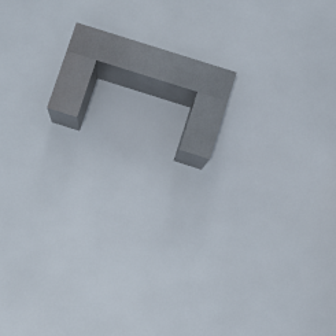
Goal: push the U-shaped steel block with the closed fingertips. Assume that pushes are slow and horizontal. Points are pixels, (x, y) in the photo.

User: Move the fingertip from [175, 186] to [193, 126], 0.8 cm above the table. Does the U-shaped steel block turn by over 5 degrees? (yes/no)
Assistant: yes
